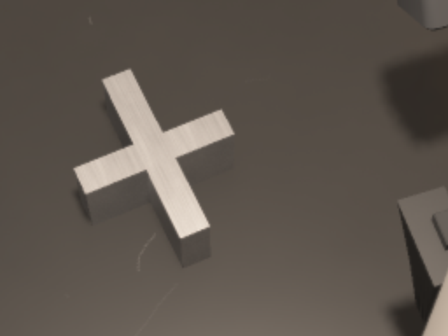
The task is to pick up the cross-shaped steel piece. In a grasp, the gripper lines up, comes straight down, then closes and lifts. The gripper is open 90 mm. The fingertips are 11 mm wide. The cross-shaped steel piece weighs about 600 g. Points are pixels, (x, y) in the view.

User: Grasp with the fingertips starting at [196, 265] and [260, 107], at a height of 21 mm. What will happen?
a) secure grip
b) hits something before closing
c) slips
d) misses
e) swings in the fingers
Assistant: c
